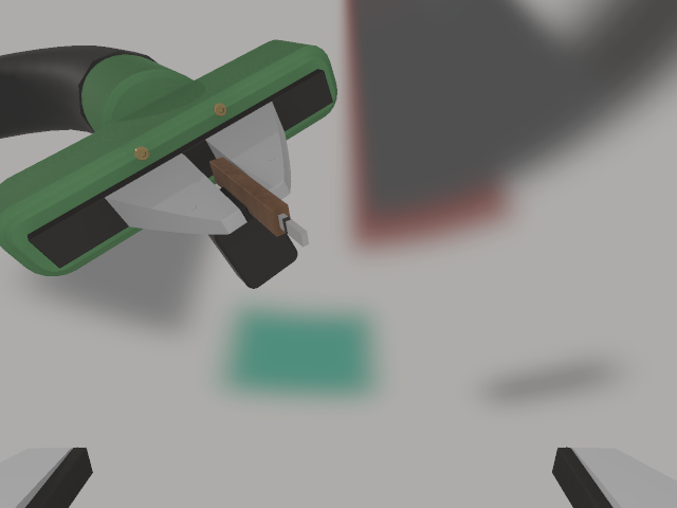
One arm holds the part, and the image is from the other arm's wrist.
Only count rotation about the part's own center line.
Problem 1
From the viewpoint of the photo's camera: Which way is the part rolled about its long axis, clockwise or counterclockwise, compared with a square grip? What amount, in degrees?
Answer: clockwise, 14°

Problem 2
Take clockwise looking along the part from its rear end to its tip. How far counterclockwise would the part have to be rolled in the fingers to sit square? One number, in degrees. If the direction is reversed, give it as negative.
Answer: -14

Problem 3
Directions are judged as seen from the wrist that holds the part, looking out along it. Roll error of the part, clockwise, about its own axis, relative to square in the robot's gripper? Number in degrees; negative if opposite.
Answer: -14
